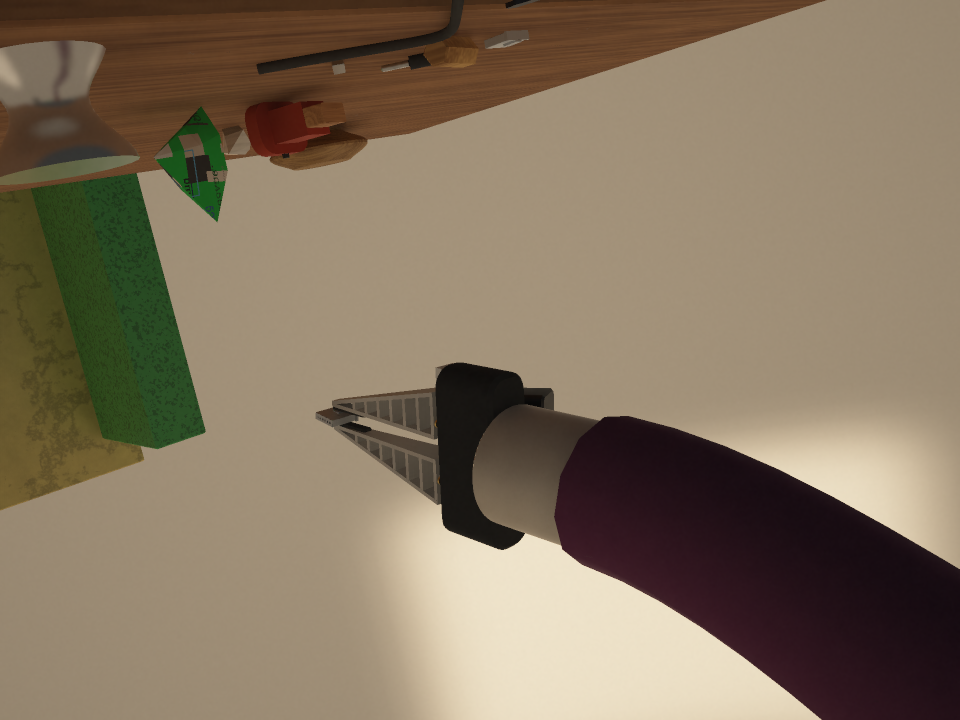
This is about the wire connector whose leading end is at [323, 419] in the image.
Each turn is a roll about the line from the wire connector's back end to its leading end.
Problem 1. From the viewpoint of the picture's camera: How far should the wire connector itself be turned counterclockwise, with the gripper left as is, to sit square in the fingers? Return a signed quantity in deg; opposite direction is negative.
8.2
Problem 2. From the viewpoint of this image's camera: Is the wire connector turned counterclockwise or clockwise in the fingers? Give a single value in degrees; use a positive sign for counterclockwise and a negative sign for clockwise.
-8.2
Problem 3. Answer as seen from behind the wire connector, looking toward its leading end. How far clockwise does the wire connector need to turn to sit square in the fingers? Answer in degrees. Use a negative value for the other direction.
8.2
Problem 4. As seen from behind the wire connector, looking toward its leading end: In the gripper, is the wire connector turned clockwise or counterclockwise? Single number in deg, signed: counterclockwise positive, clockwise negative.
8.2
